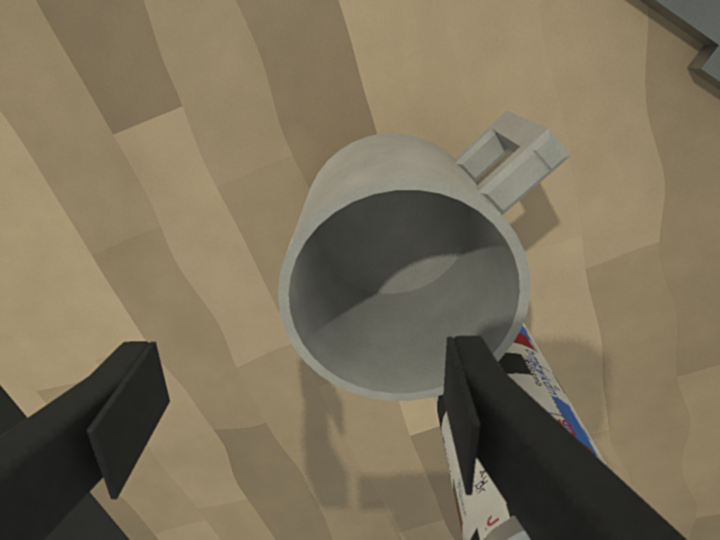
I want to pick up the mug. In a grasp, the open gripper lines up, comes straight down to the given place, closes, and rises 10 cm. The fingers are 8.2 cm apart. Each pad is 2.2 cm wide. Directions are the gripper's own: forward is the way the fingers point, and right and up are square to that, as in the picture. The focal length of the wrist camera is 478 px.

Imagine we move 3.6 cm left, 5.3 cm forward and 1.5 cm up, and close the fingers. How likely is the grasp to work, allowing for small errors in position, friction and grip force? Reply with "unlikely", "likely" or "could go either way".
likely

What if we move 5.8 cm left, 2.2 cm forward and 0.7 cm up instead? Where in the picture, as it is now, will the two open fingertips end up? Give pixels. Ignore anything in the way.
[11, 315] and [258, 310]

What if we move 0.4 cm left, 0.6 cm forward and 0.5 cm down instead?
[163, 372] and [428, 368]

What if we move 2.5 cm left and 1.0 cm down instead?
[89, 400] and [360, 396]

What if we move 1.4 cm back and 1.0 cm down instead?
[152, 430] and [450, 426]
